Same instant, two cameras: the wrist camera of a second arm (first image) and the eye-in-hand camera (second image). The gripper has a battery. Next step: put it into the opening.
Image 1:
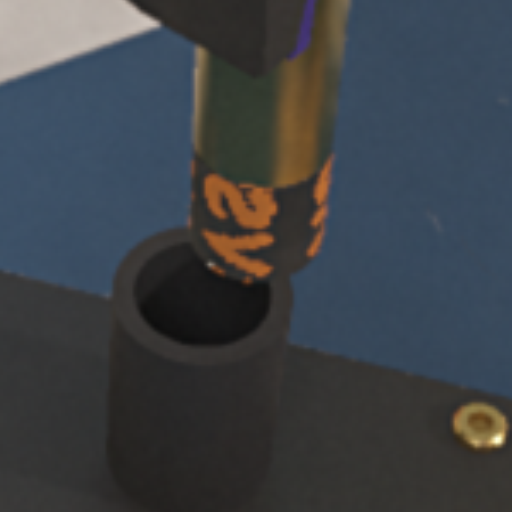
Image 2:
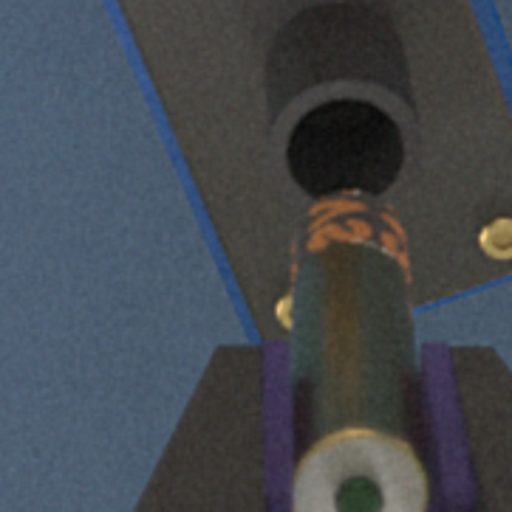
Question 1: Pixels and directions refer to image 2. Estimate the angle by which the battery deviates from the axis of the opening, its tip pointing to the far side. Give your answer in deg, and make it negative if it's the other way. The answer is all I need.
0.9
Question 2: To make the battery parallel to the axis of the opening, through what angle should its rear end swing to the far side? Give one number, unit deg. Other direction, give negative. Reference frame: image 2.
0.9
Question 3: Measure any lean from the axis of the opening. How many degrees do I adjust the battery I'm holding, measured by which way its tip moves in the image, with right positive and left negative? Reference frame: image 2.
-1.7°
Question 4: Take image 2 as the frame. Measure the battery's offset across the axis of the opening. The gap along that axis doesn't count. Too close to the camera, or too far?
Too far.
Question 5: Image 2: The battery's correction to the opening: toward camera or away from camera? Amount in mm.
Toward camera, 4.4 mm.
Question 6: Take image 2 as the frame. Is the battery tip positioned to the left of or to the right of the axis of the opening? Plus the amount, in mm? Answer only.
left, 0.5 mm
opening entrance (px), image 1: (202, 293)
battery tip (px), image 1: (255, 233)
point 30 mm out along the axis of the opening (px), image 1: (226, 25)
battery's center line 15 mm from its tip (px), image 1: (266, 99)
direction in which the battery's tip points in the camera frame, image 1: [-0.01, 0.64, 0.77]
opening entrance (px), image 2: (345, 152)
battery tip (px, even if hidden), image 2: (349, 241)
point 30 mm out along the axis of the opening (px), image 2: (361, 293)
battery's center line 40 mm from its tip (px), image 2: (357, 467)
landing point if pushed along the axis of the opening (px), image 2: (344, 194)
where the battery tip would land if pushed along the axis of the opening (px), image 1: (245, 319)
